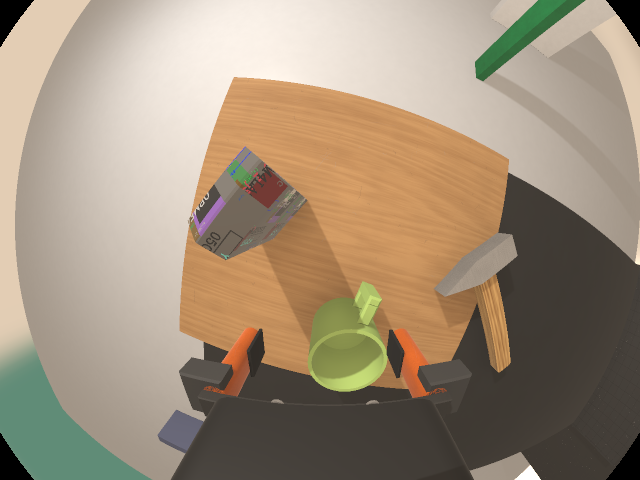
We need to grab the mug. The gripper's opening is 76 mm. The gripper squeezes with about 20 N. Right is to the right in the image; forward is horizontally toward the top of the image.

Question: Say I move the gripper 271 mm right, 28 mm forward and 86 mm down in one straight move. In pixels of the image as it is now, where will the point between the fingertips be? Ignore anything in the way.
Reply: (536, 260)

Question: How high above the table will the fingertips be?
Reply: 43 mm

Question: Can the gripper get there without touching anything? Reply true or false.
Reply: true
